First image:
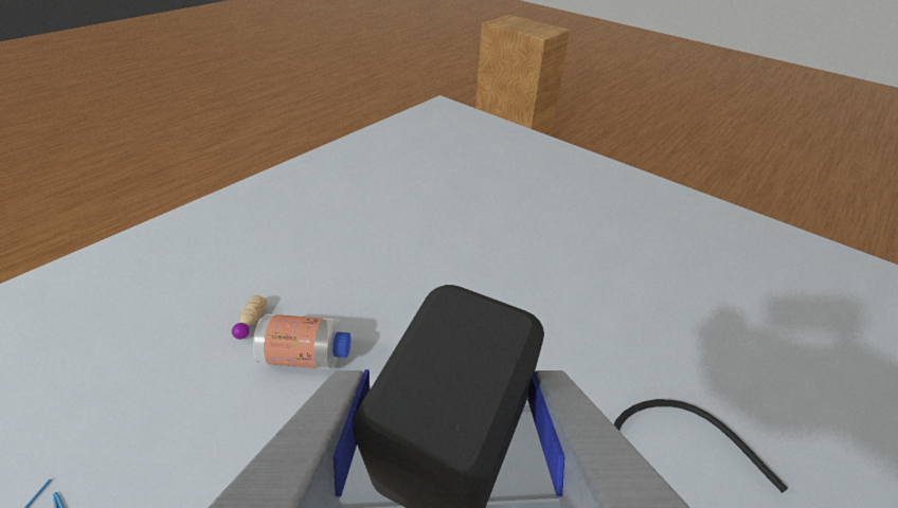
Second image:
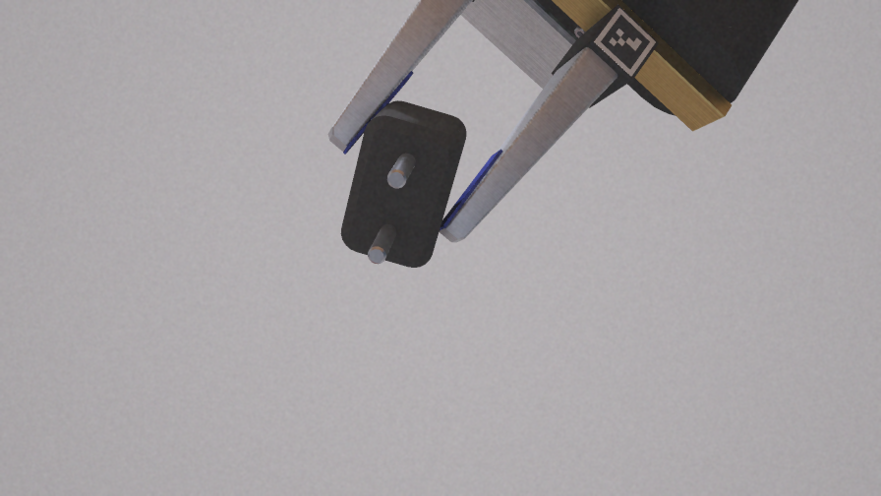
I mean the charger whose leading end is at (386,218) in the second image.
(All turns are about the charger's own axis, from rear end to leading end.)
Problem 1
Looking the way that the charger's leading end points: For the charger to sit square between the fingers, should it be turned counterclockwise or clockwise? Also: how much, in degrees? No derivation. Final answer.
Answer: counterclockwise, 25°
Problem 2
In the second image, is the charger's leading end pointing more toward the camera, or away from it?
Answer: toward
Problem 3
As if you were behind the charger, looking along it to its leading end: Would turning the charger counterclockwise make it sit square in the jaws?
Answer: yes
